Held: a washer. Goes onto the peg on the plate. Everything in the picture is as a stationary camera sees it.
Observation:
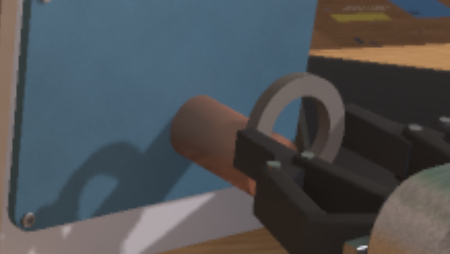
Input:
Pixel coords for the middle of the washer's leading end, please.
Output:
(289, 129)
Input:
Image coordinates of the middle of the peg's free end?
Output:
(273, 169)
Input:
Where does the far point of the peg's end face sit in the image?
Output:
(292, 179)
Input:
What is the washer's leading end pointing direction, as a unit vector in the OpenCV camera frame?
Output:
[-0.59, -0.42, 0.69]
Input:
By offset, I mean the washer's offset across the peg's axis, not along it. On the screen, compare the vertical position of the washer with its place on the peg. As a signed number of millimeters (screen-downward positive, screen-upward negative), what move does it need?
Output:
+14.8 mm
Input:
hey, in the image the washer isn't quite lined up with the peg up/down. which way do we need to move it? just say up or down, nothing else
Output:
down
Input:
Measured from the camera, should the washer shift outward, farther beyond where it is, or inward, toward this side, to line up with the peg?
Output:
Outward
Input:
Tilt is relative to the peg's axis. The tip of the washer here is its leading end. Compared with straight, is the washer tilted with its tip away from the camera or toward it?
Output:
It's tilted with its tip away from the camera.
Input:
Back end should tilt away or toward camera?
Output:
away
